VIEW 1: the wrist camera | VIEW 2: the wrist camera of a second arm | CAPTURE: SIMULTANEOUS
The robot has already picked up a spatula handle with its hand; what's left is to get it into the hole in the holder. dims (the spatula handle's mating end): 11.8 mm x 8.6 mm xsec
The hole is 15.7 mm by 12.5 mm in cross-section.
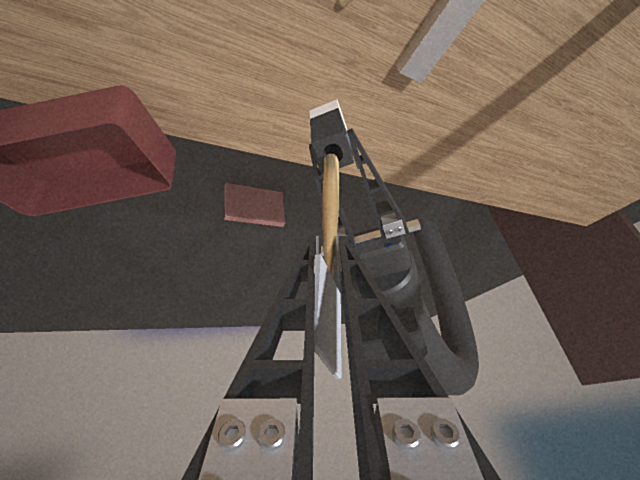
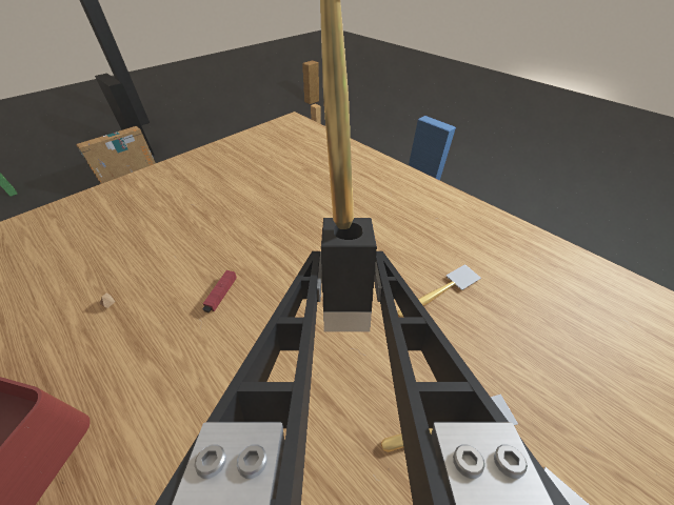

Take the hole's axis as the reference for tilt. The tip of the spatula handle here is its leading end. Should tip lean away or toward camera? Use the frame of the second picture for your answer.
away
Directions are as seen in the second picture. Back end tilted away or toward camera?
away
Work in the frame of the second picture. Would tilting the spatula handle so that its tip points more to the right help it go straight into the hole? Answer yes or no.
no
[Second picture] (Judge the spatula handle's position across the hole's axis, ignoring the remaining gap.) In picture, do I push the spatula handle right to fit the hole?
Yes
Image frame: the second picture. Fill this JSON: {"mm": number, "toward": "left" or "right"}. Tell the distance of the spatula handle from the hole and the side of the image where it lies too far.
{"mm": 1.8, "toward": "left"}
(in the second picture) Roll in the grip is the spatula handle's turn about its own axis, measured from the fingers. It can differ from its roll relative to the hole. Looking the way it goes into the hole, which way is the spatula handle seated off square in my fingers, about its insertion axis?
Counterclockwise
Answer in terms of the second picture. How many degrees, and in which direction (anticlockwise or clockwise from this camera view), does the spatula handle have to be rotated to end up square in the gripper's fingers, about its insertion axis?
19°, clockwise
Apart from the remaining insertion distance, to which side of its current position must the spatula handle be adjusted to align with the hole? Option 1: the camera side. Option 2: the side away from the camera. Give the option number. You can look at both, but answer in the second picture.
2
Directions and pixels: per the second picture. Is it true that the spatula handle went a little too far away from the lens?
No
